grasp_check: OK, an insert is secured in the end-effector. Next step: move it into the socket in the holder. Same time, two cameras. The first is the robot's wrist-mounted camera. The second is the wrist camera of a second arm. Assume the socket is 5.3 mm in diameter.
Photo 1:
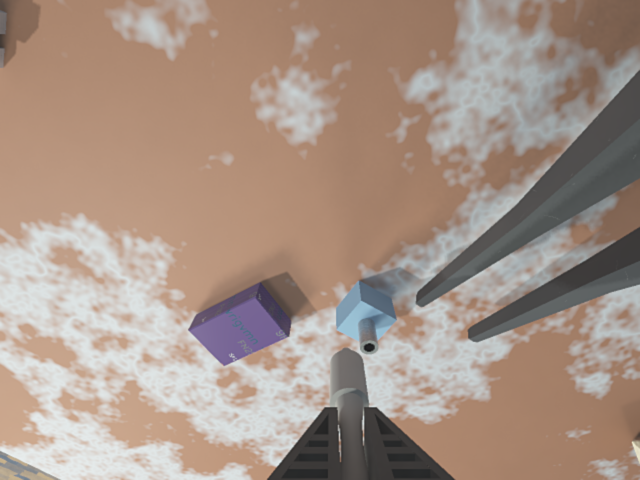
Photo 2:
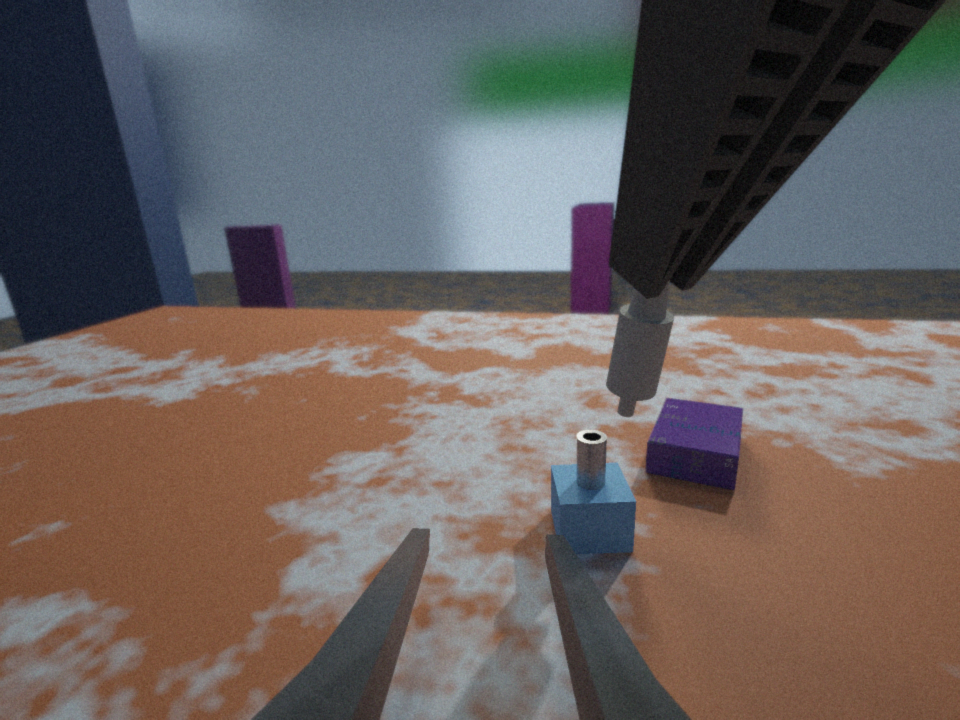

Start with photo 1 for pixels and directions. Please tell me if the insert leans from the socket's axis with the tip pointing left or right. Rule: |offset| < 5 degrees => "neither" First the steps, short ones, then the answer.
Tip at (346, 351)
50 mm back along its center line: (352, 450)
If it were straight, that would be at (351, 470)
The difference has a component of 2.9 px right
At about 3.29 px/mm, that's 2.9 / 3.29 = 0.9 mm
Its back end leans asin(0.9 / 50) = 1° that way, so its tip points left
Answer: neither

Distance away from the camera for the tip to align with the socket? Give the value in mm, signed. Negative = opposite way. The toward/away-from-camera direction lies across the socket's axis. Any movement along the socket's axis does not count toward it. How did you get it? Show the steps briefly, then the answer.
Photo 1: tip at (346, 351), socket at (369, 347)
Photo 2: tip at (625, 413), socket at (591, 436)
Let g be the gap along the axis, d the offset away from photo 1's camera, and s the offset to the right in photo 1
s ≈ -10.3 mm
In photo 1 it looks 0.7 mm out along the axis: 0.7 g + 0.72 d + 0.03 s = 0.7
In photo 2 it looks 9.4 mm across the axis (right is positive): -0.77 d - 0.64 s = 9.4
Solving: g = 5.2 mm, d = -3.6 mm
Answer: 3.6

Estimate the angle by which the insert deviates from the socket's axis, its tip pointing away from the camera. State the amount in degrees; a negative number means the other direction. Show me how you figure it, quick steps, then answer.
If it were straight, the insert would be seen about 45° from end-on
It's seen about 34° from end-on
Its back end leans 45 - 34 = 11° closer to the camera, so its tip points farther from the camera
Answer: 11
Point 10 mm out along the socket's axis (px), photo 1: (371, 364)
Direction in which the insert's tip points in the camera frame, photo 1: [0.00, -0.29, 0.96]
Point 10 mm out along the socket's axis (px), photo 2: (592, 404)
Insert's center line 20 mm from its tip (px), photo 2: (638, 351)
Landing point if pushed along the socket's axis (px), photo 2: (624, 429)
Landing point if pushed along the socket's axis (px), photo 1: (345, 343)
